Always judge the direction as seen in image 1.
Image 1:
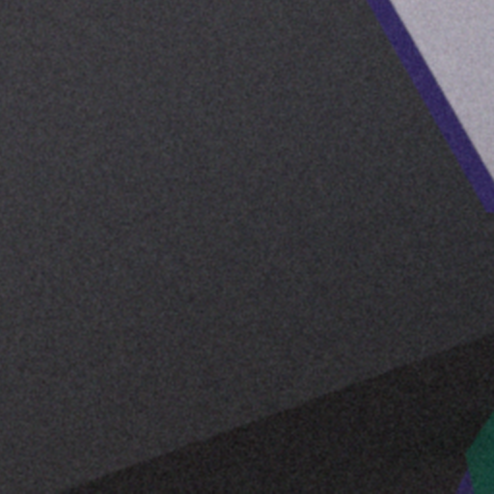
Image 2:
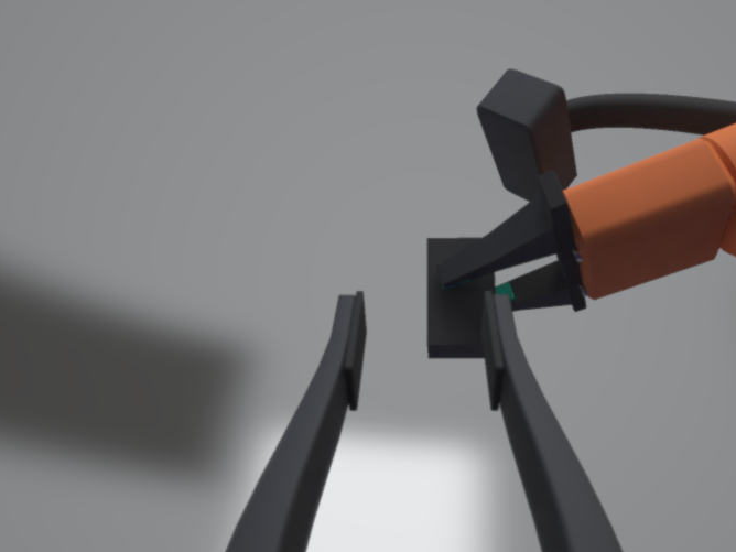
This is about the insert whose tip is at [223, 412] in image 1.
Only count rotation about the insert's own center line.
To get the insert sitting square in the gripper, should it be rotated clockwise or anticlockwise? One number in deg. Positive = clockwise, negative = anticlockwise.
17.4
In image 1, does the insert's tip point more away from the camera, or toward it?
Away
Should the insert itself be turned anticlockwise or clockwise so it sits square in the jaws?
Clockwise
